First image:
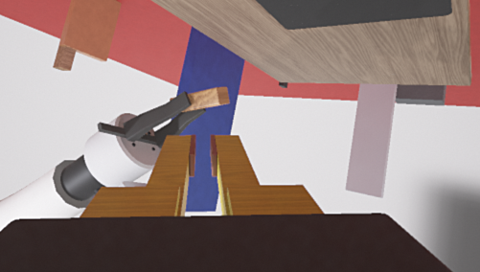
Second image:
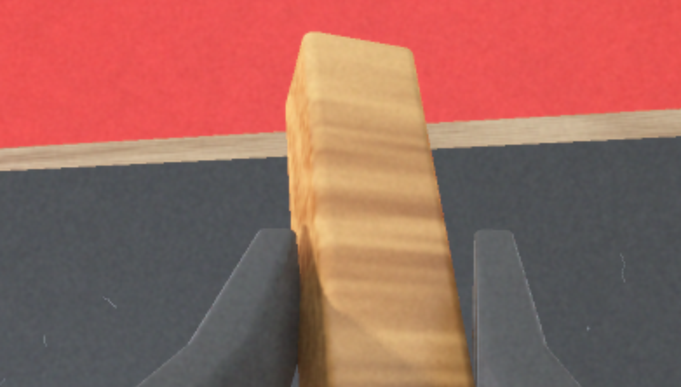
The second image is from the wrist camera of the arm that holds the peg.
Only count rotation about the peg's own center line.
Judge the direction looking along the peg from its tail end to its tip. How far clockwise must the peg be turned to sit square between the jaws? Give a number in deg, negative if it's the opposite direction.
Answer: -19
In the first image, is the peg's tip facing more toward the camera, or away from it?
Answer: Toward
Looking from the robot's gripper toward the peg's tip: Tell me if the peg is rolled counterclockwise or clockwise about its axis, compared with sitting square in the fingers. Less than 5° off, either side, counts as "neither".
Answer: Clockwise
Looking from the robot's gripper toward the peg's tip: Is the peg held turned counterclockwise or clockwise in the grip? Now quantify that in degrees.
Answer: Clockwise, 19°
